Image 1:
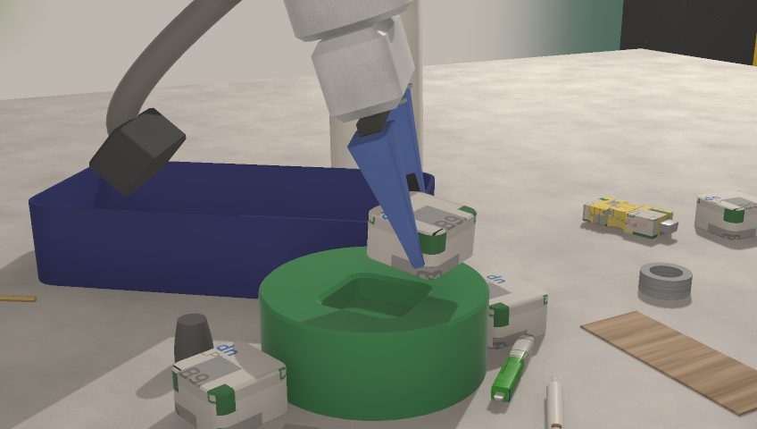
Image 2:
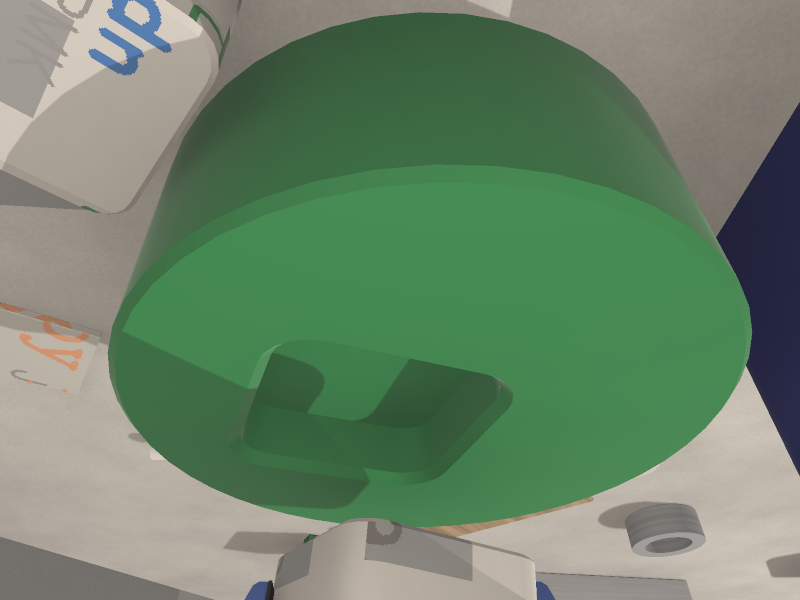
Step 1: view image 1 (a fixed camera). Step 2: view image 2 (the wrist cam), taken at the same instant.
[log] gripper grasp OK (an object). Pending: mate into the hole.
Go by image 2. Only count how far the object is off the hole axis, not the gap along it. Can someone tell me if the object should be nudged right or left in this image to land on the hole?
It should be nudged left.

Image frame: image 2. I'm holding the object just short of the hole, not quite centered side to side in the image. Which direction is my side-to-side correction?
Leftward.

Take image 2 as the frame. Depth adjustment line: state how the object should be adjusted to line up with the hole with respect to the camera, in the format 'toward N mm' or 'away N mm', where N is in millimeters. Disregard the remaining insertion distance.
toward 20.5 mm

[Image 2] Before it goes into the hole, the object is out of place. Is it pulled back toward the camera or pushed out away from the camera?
Pushed out

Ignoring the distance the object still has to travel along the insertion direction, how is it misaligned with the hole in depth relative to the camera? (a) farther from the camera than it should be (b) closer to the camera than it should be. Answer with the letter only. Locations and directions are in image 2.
a

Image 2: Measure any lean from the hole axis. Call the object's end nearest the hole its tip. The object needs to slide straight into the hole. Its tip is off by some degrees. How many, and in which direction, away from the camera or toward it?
3.7 degrees, toward the camera.

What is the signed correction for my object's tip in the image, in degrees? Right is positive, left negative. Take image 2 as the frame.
-5.0°

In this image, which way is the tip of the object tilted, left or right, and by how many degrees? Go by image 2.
Right, 5.0 degrees
